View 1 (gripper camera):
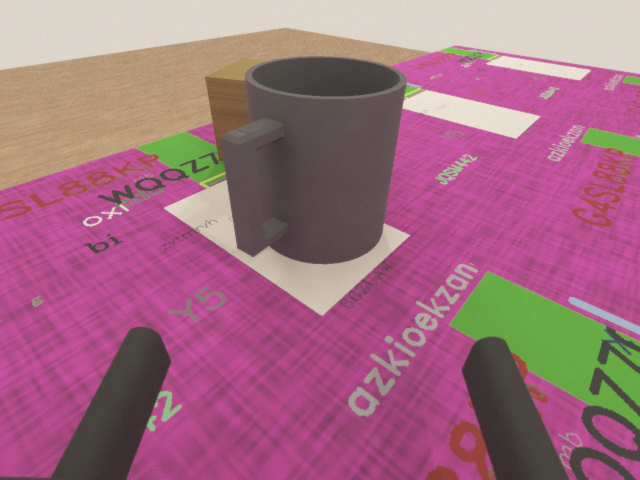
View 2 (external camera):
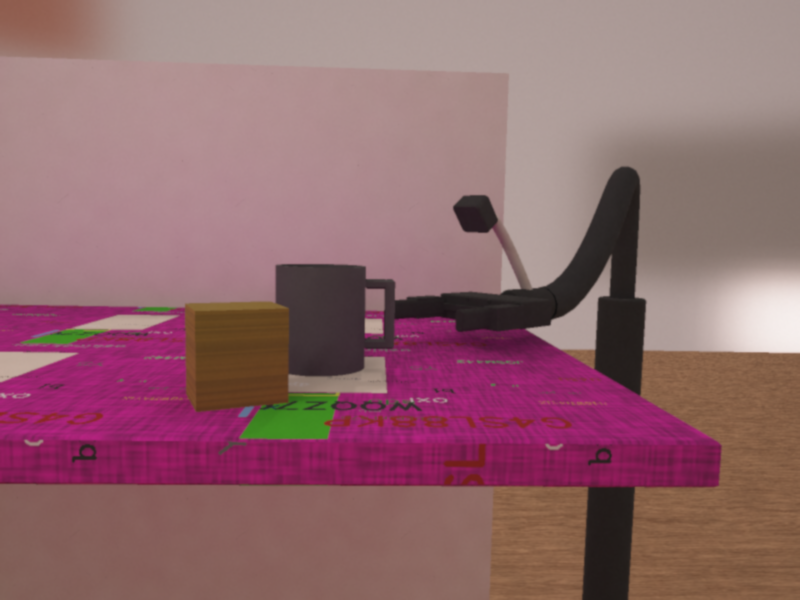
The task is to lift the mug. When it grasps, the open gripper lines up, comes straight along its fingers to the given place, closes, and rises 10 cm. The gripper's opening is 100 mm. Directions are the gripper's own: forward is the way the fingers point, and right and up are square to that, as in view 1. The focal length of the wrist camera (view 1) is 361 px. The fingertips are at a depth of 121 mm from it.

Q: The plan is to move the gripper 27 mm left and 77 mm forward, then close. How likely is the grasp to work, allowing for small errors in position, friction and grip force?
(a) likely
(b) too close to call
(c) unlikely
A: b
